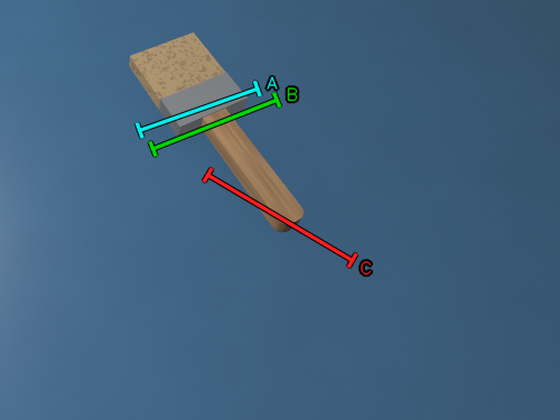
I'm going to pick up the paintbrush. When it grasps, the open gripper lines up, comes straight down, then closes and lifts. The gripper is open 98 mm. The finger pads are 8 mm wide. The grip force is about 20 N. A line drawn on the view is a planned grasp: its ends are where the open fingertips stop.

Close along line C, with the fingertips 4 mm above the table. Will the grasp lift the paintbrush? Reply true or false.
false
